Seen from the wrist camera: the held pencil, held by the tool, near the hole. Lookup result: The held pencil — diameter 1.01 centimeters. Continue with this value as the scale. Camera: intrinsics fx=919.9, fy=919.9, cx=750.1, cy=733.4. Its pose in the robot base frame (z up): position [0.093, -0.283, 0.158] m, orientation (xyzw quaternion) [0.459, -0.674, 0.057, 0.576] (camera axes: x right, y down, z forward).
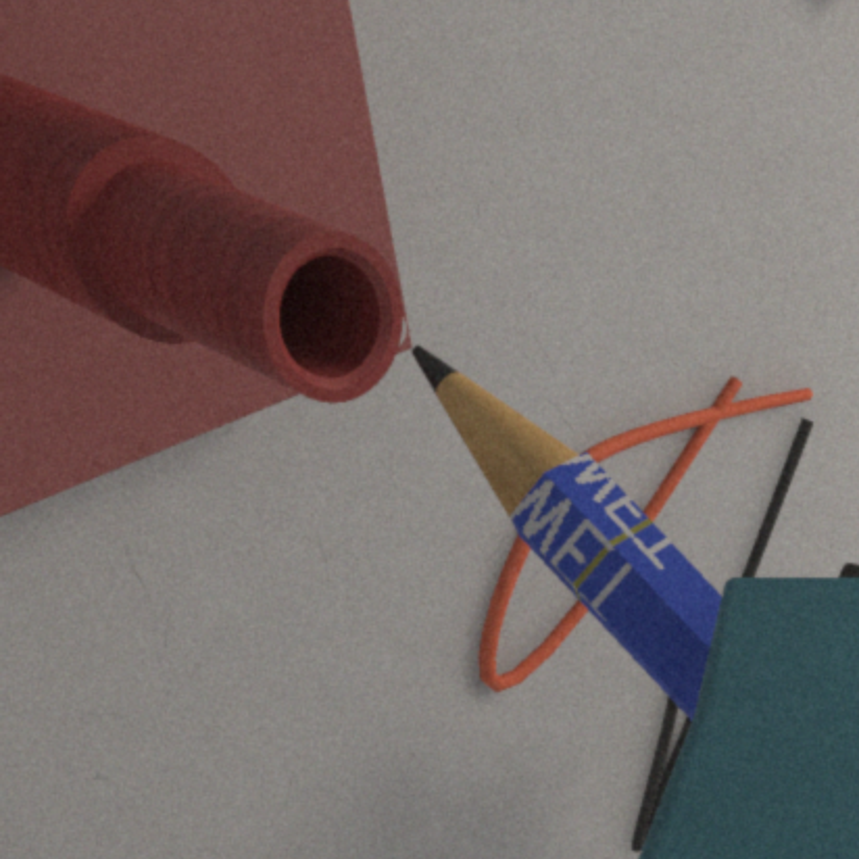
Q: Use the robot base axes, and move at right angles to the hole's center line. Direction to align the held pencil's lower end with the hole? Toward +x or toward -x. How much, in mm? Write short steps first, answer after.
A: Move toward the bottom of the picture ≈ 0.5 mm, along [-0.80, 0.59, 0.00]
Move further from the camera ≈ -1.1 mm, along [-0.59, -0.80, 0.00]
x: 0.5 × -0.8 + -1.1 × -0.59 = 0.2 mm
=> +x, 0.2 mm

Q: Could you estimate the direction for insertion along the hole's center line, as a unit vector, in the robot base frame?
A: [0.00, 0.00, -1.00]

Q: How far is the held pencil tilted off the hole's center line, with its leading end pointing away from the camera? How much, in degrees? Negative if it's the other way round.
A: -13

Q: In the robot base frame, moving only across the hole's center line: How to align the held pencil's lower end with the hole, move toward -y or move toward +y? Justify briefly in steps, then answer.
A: Move toward the bottom of the picture ≈ 0.5 mm, along [-0.80, 0.59, 0.00]
Move further from the camera ≈ -1.1 mm, along [-0.59, -0.80, 0.00]
y: 0.5 × 0.59 + -1.1 × -0.8 = 1.2 mm
=> +y

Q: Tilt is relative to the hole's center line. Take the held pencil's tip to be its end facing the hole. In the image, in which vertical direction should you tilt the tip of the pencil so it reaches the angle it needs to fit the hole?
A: Down

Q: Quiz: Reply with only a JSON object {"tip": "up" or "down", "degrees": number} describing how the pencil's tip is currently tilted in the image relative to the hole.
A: {"tip": "up", "degrees": 22}

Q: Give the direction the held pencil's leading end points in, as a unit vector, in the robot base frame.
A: [0.42, -0.05, -0.90]

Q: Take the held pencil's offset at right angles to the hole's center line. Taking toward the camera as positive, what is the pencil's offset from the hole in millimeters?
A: -1.1 mm

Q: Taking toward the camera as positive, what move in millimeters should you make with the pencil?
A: 1.1 mm
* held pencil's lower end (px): [416, 349]
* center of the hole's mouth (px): [337, 321]
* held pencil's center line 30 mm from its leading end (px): [646, 596]
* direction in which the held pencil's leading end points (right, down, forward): [-0.68, -0.73, 0.02]
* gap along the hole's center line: 8.7 mm
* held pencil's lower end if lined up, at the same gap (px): [405, 351]
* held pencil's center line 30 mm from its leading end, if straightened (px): [689, 471]
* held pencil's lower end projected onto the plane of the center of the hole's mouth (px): [349, 319]
